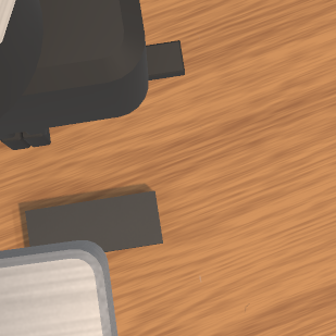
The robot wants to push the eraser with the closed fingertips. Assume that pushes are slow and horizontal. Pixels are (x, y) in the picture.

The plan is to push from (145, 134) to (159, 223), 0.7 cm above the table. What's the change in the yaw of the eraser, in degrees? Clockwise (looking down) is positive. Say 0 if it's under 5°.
33
